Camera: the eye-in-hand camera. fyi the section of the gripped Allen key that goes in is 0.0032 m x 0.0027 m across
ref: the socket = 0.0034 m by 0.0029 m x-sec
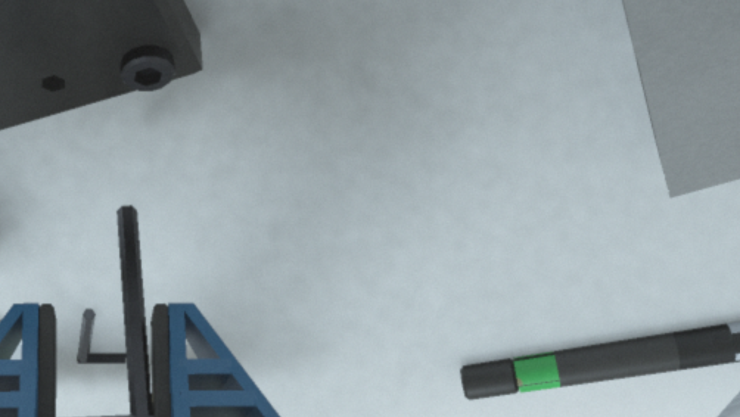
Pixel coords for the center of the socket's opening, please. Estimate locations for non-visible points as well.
[53, 83]
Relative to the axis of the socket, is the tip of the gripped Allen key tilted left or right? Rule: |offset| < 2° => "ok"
ok
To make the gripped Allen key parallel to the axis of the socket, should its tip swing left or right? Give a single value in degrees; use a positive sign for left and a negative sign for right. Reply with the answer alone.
-1
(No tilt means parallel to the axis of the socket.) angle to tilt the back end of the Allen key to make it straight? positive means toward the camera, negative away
-4°
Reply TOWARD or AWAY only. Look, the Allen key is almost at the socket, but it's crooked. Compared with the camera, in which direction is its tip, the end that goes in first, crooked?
AWAY
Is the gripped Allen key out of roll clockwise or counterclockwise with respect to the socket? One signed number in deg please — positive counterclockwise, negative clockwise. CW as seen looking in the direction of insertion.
-24
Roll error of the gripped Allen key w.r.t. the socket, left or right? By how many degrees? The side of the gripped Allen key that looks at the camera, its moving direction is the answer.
right, 24°
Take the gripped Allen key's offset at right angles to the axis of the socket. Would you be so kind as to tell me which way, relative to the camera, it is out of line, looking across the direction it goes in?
Away from the camera
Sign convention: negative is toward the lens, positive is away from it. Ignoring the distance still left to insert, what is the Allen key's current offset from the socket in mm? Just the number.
23
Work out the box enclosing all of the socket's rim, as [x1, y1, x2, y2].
[41, 75, 65, 91]
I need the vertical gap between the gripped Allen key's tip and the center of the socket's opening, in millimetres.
6 mm
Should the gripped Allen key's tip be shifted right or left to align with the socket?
left
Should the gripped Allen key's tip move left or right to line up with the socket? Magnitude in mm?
left, 10 mm
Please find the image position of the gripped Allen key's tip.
[126, 209]
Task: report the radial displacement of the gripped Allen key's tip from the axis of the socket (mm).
25 mm
